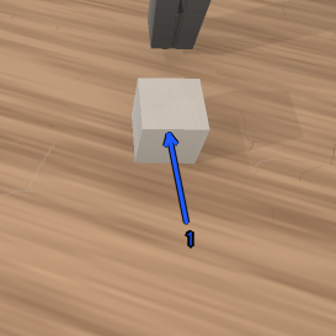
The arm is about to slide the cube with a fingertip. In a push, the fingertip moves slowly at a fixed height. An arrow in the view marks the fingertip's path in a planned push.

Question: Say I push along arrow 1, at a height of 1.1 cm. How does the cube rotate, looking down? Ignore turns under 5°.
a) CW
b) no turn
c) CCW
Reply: b
